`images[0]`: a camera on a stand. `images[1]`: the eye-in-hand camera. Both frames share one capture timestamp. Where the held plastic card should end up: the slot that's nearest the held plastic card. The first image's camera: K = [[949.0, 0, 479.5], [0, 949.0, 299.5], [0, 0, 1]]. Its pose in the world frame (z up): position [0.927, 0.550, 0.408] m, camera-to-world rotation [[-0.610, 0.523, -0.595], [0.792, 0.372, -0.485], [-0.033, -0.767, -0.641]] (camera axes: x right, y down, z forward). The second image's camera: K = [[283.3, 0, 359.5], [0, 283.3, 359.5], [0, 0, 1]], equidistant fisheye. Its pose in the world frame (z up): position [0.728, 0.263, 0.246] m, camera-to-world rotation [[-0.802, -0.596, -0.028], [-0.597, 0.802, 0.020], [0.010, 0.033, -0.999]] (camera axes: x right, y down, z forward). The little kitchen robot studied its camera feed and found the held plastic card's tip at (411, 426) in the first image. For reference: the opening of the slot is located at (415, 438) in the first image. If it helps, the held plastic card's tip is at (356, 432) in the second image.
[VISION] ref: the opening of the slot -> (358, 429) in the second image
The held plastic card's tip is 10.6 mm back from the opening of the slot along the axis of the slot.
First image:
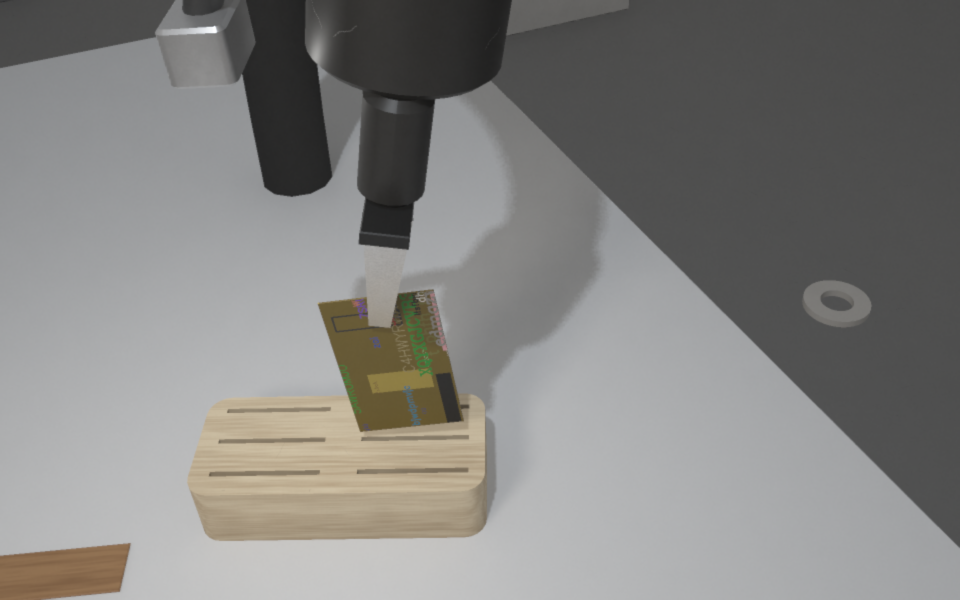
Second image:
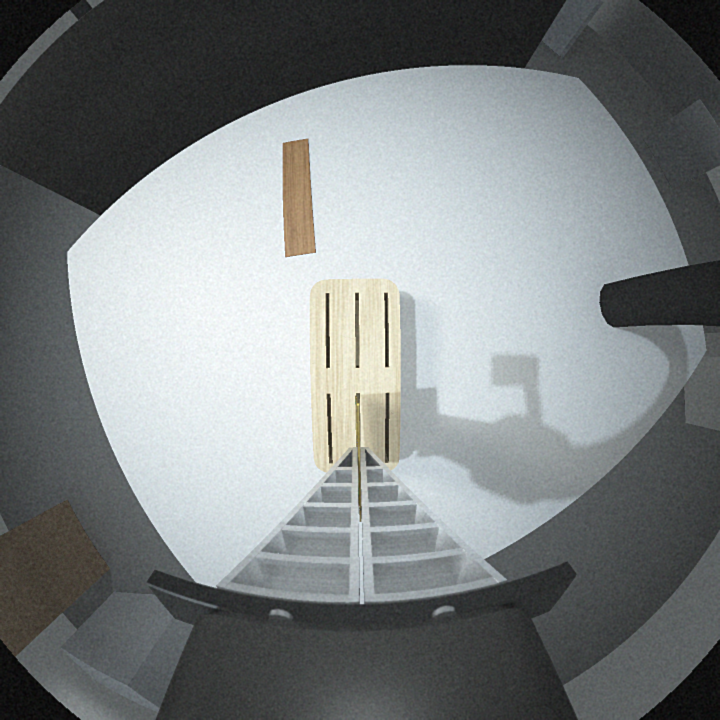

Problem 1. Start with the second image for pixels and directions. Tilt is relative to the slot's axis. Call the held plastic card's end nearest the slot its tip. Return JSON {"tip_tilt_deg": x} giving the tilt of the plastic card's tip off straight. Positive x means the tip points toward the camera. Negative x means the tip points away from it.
{"tip_tilt_deg": -7}
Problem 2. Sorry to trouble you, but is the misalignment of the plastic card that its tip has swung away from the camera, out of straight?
Yes
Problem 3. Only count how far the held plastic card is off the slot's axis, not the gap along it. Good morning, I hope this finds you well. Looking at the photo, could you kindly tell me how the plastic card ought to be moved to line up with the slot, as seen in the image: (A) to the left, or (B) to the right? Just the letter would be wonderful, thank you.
B
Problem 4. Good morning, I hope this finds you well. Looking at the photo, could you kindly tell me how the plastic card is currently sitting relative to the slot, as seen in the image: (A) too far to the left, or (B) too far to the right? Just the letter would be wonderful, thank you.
A
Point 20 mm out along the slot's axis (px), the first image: (412, 411)
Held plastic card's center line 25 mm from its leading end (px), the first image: (402, 391)
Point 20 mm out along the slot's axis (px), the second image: (358, 437)
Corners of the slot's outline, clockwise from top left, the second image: (355, 393), (360, 393), (360, 463), (356, 463)
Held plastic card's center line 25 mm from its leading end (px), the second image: (357, 439)
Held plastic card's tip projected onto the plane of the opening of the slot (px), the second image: (356, 428)
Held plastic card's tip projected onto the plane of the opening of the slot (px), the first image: (413, 440)
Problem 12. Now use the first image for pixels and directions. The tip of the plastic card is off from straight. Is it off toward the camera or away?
toward
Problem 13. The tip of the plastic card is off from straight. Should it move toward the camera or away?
away
